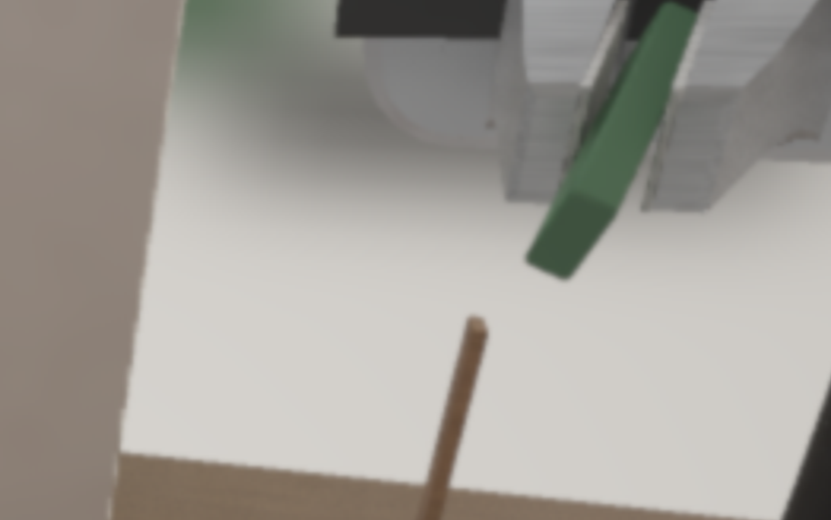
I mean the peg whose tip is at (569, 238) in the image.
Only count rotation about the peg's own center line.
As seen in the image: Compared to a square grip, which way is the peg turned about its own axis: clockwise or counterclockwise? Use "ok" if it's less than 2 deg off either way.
clockwise
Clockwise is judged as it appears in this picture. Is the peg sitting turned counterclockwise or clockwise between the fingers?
clockwise
